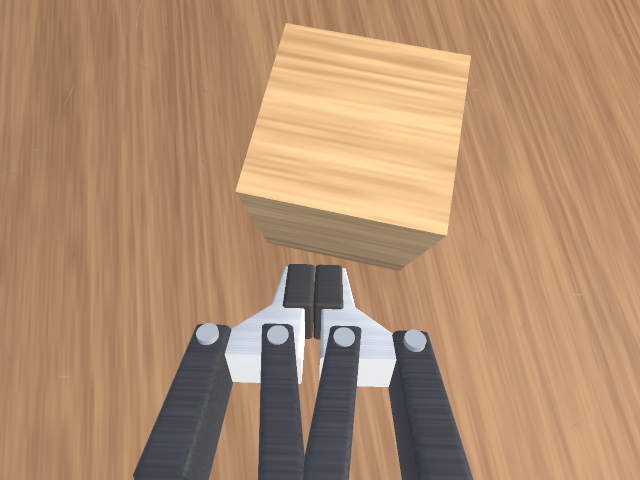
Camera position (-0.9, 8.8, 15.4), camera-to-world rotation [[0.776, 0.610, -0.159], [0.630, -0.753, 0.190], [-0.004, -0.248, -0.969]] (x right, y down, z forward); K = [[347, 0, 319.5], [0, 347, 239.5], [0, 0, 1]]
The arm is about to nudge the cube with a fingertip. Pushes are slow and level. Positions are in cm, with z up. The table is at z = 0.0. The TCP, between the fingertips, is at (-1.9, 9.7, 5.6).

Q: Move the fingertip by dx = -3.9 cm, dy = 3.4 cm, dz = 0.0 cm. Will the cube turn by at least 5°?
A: Yes.

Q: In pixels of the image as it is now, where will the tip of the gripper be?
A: (288, 122)

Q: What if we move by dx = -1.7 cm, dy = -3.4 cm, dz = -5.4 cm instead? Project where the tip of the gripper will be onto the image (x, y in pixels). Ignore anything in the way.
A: (235, 335)

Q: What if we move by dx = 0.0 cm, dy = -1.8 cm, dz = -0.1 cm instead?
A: (273, 333)

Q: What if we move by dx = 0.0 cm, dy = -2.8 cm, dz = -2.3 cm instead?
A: (262, 357)

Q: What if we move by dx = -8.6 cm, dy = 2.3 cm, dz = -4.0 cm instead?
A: (200, 132)
